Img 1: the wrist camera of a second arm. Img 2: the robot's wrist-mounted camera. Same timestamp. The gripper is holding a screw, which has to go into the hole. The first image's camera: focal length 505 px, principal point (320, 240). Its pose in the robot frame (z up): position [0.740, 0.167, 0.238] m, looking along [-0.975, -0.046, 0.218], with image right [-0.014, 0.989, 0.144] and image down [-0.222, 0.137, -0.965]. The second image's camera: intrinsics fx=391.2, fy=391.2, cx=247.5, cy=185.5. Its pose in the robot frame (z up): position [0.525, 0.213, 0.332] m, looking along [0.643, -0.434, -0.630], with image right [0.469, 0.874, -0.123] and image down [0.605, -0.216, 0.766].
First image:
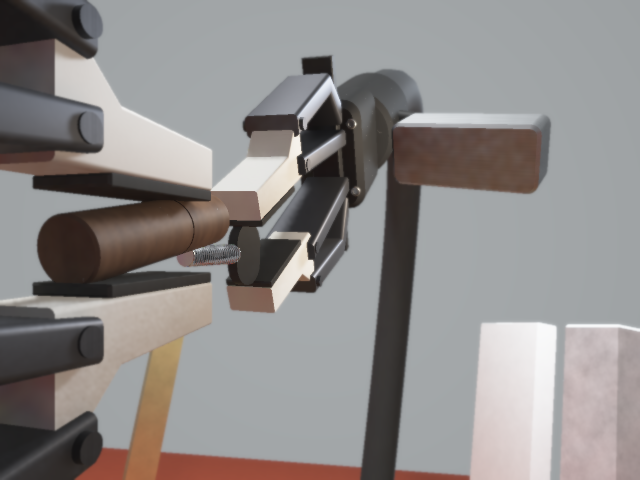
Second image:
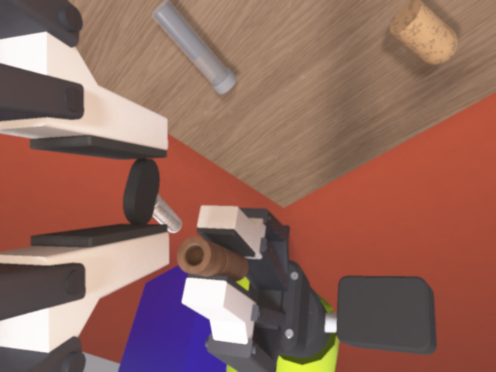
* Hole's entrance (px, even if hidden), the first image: (206, 219)
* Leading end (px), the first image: (184, 255)
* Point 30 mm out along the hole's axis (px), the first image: (254, 207)
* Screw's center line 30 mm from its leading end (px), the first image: (245, 253)
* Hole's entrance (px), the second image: (193, 254)
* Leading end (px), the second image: (174, 225)
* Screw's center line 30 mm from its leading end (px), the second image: (141, 189)
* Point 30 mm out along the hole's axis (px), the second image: (149, 241)
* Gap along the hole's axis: 2 mm
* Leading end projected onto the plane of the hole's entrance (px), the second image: (176, 226)
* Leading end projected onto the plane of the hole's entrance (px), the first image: (181, 257)
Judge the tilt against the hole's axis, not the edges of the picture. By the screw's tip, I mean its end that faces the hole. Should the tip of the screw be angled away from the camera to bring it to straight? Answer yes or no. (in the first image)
no
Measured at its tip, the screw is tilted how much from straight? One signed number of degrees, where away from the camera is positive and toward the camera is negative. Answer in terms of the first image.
+4°
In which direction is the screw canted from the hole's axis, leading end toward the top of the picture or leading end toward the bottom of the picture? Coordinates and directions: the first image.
Up
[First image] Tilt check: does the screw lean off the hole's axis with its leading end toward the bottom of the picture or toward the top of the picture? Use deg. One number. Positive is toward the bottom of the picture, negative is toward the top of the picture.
-11
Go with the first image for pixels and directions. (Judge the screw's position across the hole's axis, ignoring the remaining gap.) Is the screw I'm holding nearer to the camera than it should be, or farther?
It's farther than it should be.
